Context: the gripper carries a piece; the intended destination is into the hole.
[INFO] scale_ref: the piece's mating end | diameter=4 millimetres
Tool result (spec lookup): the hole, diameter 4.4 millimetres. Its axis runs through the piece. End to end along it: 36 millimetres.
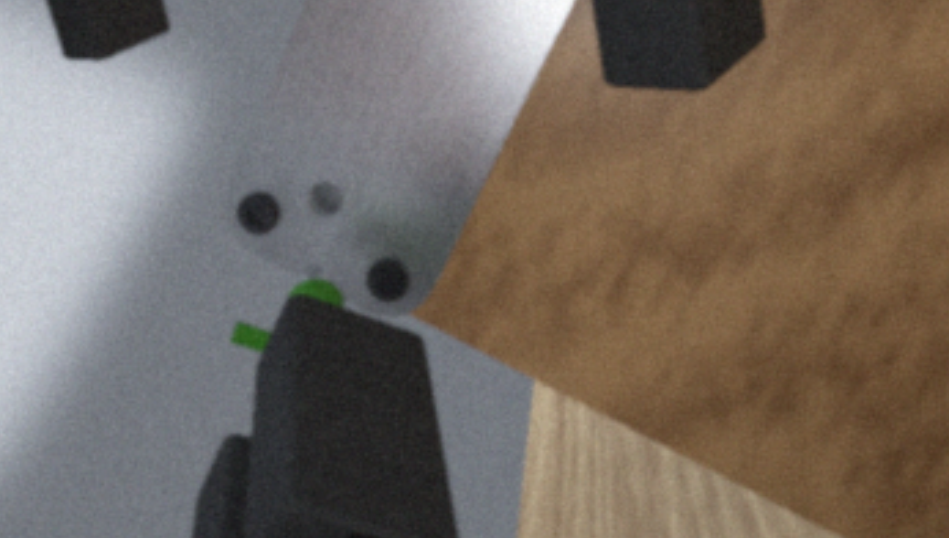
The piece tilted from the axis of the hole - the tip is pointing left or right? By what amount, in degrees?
Unclear from this view: probably between 30.0 degrees left and 1.0 degrees left. A closer look or another angle would help.

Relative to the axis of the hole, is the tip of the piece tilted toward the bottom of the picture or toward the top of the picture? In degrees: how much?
Hard to tell from this view: probably between 33.0 degrees up and 5.0 degrees up. A closer look or another angle would help.

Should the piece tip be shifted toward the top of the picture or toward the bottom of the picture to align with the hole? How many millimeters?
up, 6.9 mm

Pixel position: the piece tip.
(315, 278)

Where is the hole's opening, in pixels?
(325, 200)

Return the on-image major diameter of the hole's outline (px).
34 px

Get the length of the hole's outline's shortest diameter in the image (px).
32 px

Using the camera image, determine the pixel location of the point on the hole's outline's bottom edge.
(325, 217)

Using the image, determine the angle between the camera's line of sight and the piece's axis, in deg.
30.2 degrees

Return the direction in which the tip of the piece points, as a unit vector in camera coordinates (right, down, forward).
[0.00, -0.37, 0.93]

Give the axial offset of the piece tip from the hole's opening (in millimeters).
12.0 mm

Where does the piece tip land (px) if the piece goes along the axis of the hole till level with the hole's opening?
(339, 253)

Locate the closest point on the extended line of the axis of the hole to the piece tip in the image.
(300, 220)

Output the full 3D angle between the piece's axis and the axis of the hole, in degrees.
20.9 degrees
